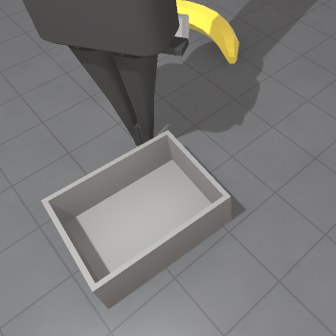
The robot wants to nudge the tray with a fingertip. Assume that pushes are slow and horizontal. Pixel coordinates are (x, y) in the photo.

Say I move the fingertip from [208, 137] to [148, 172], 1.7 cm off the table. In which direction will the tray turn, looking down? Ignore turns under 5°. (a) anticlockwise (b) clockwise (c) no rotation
a
